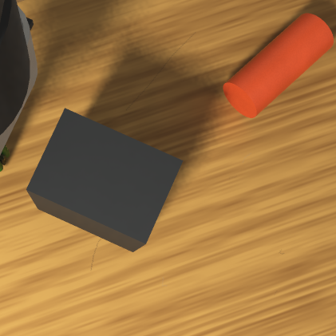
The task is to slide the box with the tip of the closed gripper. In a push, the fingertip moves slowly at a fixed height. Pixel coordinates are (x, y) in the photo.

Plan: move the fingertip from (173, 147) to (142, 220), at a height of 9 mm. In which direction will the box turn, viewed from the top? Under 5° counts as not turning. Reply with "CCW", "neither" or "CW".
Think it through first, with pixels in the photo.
In the photo, it goes mostly down.
The center of mass is at (102, 187). Projected to the push's height, it's at (100, 195).
The push's line passes right of the center of mass.
Pushing down, right of the center of mass, turns it clockwise.
Answer: CW
